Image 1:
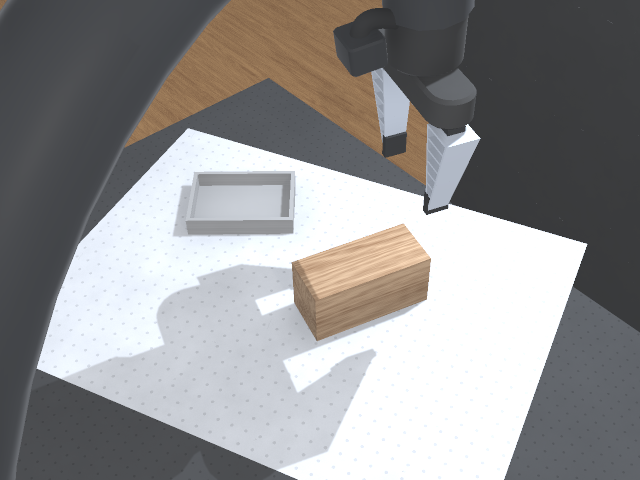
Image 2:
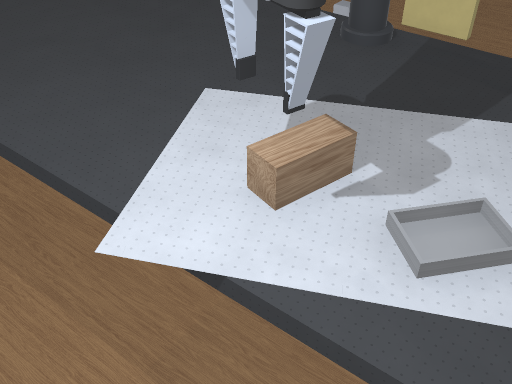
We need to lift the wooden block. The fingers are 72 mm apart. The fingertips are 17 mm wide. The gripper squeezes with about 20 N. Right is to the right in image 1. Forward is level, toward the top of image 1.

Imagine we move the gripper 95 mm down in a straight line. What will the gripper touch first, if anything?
Nothing
